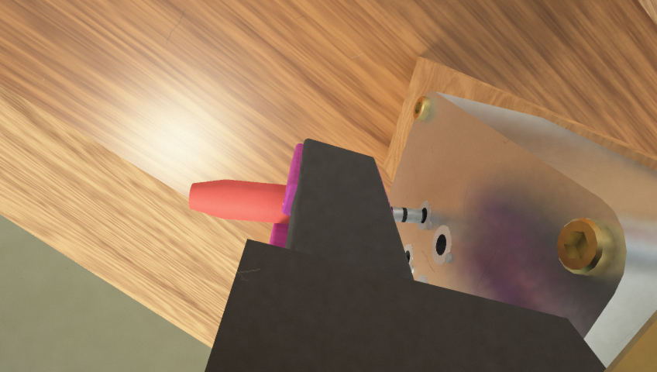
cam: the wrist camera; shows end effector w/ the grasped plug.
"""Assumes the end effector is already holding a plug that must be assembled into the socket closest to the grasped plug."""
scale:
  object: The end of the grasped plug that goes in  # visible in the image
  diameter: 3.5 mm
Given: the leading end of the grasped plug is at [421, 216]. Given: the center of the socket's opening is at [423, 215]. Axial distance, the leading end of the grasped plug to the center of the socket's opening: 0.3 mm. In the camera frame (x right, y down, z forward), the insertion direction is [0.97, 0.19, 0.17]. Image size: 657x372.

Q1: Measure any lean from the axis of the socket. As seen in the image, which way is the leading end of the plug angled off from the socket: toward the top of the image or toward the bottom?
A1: top
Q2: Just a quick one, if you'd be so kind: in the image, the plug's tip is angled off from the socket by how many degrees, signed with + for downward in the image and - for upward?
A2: -5°
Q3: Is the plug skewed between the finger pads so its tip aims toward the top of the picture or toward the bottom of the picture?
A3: up
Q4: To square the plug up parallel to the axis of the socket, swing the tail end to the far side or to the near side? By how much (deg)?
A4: 2 degrees to the near side
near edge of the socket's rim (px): [427, 216]
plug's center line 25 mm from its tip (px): [318, 207]
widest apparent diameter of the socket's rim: 16 px
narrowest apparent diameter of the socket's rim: 7 px
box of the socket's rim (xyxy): [420, 207, 427, 223]
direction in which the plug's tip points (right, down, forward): [0.99, 0.10, 0.13]
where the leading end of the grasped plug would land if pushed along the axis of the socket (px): [422, 216]
